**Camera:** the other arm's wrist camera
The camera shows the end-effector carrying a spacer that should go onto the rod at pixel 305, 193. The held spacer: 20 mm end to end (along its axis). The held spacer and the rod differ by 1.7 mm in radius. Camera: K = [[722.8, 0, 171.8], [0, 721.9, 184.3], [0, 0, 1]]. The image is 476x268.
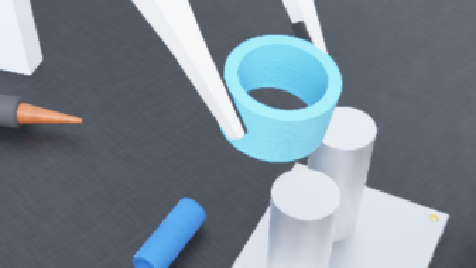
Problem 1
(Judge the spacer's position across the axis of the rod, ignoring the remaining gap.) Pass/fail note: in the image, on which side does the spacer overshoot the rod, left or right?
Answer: Left
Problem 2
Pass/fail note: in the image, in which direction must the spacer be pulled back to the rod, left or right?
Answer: Right
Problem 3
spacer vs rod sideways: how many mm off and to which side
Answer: 13.9 mm, left
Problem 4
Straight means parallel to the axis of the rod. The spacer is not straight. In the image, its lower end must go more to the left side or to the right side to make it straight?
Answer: right
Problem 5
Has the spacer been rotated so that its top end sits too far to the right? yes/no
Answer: yes
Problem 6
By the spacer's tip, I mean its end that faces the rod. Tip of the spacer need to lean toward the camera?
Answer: Yes
